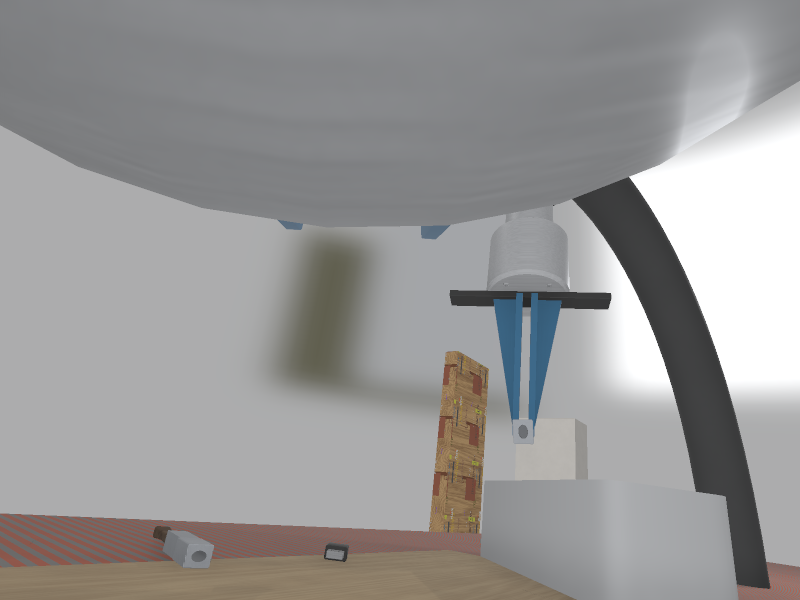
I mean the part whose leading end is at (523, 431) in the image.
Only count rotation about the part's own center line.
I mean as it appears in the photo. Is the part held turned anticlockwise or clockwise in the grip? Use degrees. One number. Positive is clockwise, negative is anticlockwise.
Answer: -4
